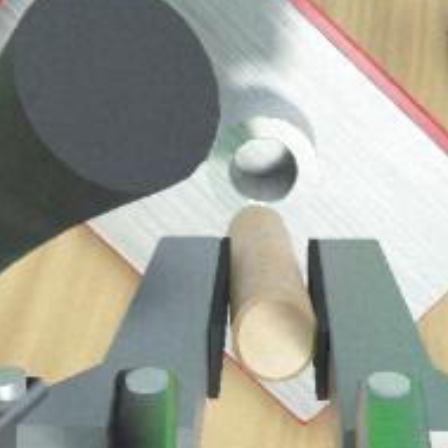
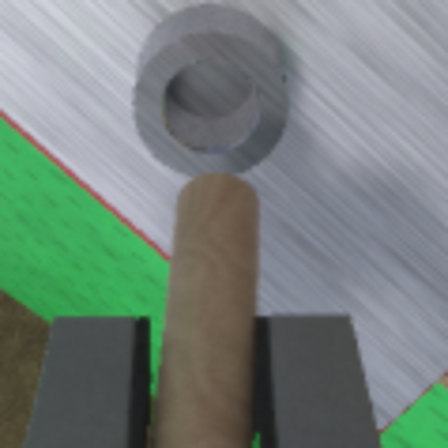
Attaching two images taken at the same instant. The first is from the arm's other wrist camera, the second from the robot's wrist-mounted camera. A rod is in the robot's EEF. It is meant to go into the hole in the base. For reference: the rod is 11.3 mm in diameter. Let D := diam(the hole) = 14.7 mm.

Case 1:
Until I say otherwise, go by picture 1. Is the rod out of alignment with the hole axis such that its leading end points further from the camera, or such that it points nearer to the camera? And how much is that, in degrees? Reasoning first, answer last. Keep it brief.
Leading end at [256, 234]
50 mm back along its center line: [271, 317]
If it were straight, that would be at [250, 407]
The difference has a component of 83.4 px nearer to the camera
At about 6.9 px/mm, that's 83.4 / 6.9 = 12.1 mm
Its rear end leans asin(12.1 / 50) = 14° that way, so its leading end points further from the camera
Answer: 14° further

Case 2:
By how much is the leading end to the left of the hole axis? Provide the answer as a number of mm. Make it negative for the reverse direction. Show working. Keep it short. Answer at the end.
Leading end at [256, 234], hole at [263, 171]
Gap along the axis ≈ 32.5 mm
Pushed straight in, it lands at [259, 165]
Its miss has a component of 3.7 px to the left
Scale that way ≈ 4.57 px/mm
Offset = 3.7 / 4.57 = 0.8 mm
Answer: 0.8

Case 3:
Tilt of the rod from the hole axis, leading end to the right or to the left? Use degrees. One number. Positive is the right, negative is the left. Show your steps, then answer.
Leading end at [256, 234]
50 mm back along its center line: [271, 317]
If it were straight, that would be at [250, 407]
The difference has a component of 18.4 px to the right
At about 7.39 px/mm, that's 18.4 / 7.39 = 2.5 mm
Its rear end leans asin(2.5 / 50) = 3° that way, so its leading end points to the left
Answer: -3
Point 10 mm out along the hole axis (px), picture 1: [262, 190]
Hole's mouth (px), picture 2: [210, 106]
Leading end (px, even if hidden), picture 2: [218, 202]
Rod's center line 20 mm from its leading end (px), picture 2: [211, 306]
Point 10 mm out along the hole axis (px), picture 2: [211, 130]
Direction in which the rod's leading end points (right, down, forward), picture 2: [0.07, -0.47, 0.88]
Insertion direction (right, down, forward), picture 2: [0.02, -0.24, 0.97]
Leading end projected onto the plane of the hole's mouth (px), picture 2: [215, 114]

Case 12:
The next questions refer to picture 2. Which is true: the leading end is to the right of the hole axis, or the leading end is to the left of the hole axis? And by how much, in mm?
0.8 mm right
